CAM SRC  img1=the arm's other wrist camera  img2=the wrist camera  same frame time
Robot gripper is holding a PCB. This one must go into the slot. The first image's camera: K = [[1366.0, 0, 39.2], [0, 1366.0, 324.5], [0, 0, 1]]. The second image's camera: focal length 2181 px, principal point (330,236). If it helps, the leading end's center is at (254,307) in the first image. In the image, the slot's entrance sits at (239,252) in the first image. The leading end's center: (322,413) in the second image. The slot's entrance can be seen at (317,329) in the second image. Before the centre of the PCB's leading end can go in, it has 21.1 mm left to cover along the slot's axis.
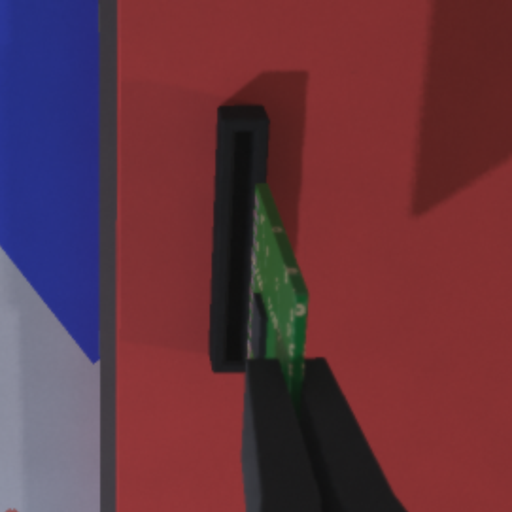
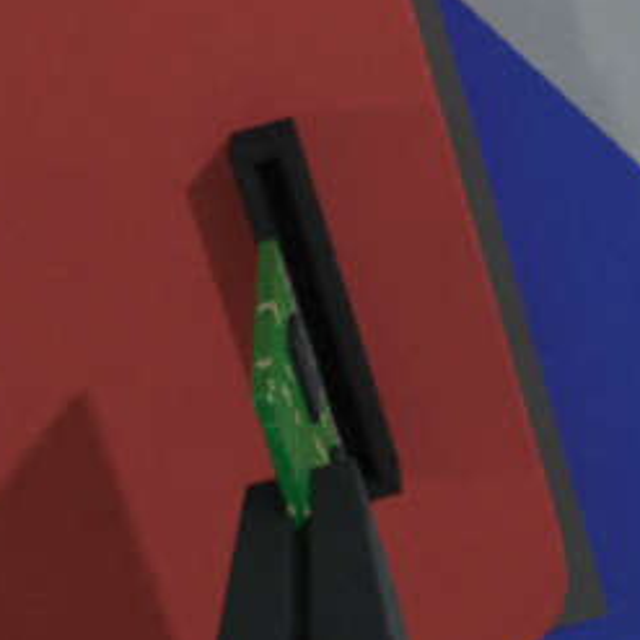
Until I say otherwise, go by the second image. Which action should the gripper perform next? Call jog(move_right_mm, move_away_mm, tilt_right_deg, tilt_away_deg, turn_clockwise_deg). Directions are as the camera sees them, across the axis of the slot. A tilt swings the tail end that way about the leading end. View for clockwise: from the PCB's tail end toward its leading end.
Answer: jog(-0.4, -0.4, 0, 0, 0)

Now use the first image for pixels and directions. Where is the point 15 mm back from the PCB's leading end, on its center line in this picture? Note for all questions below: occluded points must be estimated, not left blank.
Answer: (268,355)

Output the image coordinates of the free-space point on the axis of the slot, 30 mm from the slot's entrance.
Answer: (264,337)

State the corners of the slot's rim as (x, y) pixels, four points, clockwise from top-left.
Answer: (236,133), (255,132), (243,362), (226,362)

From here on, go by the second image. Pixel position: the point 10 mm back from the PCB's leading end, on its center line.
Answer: (323,457)

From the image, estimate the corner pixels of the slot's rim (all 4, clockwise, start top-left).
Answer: (252,166), (278,159), (379,483), (354,489)

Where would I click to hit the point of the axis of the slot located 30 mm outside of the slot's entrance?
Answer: (319,449)

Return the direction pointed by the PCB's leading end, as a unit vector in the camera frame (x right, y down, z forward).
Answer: [-0.01, -0.34, 0.94]

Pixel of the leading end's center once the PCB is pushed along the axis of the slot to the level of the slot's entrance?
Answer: (321,332)

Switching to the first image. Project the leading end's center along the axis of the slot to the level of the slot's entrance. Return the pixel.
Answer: (238,249)
